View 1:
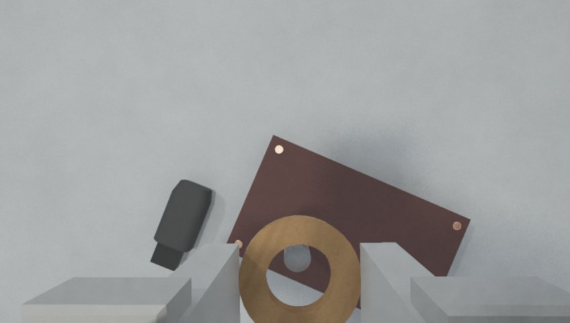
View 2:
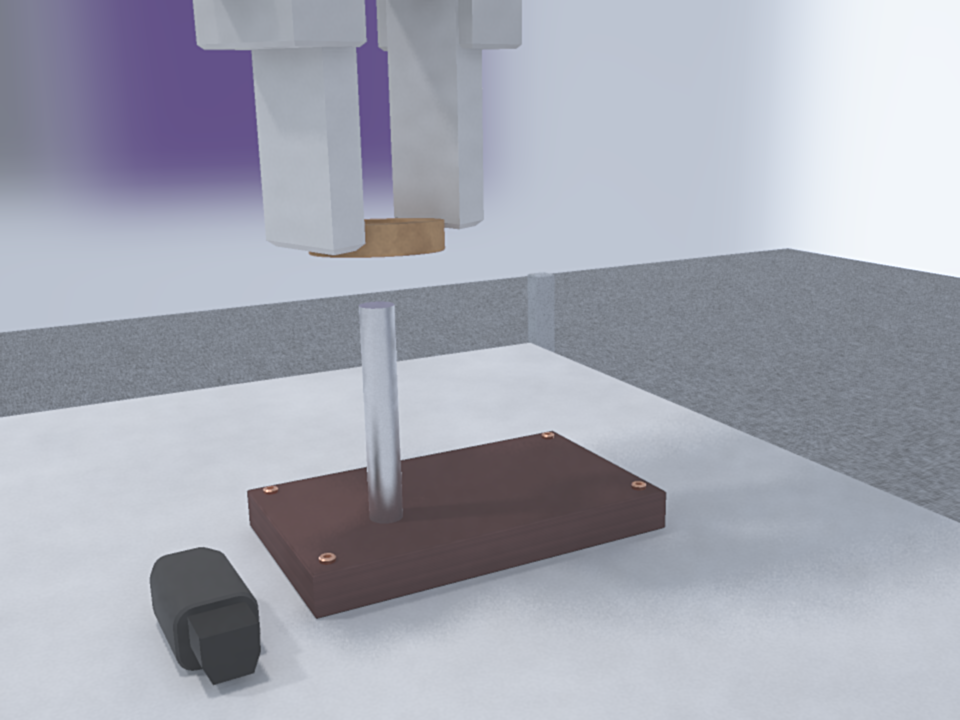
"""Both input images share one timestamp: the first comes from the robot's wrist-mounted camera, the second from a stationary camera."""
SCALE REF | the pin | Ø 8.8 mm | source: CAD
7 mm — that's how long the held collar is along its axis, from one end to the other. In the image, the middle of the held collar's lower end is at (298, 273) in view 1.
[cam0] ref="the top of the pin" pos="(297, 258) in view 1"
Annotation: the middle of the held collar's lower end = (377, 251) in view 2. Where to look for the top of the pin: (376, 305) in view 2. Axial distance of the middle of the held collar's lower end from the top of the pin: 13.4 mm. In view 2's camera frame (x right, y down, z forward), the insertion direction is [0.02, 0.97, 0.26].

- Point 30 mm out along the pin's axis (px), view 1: (299, 288)
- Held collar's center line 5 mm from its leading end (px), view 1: (299, 277)
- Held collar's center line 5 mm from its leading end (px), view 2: (376, 231)
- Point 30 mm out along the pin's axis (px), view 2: (371, 183)
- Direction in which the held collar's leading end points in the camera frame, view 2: [0.03, 0.98, 0.19]
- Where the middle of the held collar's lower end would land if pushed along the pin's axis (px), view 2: (379, 305)
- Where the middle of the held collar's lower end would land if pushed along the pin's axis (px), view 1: (297, 261)
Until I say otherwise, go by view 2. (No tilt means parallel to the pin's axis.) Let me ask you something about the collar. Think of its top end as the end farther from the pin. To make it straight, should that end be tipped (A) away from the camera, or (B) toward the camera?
B
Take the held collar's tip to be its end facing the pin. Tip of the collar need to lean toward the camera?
No
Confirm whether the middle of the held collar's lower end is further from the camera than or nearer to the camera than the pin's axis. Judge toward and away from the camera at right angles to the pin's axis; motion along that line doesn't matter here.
Nearer
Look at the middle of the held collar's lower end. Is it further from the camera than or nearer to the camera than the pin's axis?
Nearer
